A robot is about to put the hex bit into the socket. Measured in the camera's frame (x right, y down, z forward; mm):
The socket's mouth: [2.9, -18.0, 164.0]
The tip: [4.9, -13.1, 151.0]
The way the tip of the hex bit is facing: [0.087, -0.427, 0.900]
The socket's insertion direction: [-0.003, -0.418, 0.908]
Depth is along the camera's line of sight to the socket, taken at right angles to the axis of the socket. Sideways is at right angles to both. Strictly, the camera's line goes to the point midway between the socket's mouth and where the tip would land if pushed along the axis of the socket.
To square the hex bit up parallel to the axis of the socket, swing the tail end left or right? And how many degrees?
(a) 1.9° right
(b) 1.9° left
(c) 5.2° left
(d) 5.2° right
d

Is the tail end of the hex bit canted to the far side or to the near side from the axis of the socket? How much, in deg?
0.2° to the far side

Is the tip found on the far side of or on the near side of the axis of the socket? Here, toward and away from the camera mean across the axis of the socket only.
near side

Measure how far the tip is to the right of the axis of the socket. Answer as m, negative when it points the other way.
+0.0021
